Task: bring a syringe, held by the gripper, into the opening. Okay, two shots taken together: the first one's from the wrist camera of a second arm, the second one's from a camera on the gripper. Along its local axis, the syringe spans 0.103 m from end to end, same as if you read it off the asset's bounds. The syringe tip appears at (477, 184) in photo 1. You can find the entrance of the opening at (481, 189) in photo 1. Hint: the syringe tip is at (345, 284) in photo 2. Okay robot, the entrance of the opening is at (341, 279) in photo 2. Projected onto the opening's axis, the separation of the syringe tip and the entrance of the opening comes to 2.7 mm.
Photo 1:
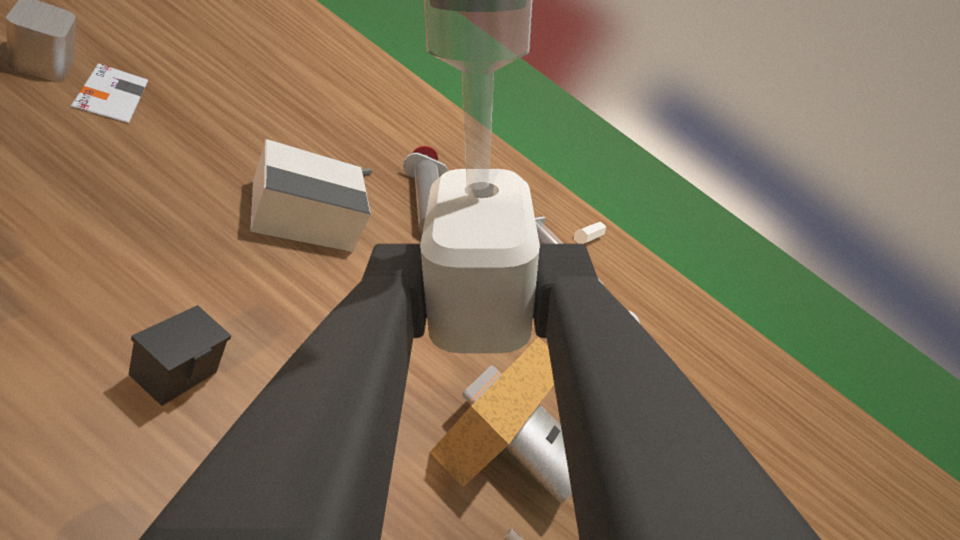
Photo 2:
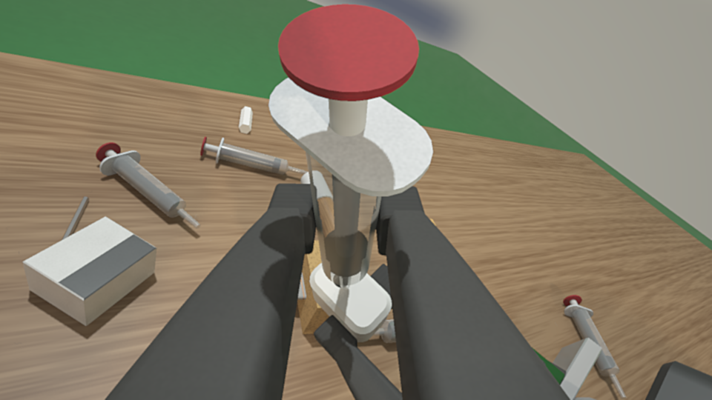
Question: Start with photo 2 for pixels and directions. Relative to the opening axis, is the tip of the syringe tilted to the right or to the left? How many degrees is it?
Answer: right, 0.1°
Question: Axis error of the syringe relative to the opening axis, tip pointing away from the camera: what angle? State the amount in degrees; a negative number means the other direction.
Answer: -0.7
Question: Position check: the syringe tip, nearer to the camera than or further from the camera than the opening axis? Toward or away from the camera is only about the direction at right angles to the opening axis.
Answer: nearer
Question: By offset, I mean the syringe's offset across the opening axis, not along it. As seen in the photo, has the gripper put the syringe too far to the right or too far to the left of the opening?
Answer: It has put it too far to the right.
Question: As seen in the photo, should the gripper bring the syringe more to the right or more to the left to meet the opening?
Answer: It should bring it more to the left.
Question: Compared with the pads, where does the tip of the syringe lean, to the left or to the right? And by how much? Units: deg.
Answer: right, 0.2°
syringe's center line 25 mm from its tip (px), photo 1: (478, 33)
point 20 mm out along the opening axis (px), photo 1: (482, 81)
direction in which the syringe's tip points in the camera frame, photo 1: [-0.01, 0.80, 0.59]
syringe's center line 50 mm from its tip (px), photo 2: (346, 224)
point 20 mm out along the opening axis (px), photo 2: (341, 261)
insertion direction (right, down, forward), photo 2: [-0.03, 0.51, 0.86]
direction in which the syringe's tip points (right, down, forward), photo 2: [-0.03, 0.52, 0.85]
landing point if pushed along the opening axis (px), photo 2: (345, 286)
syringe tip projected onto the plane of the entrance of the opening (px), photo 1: (477, 197)
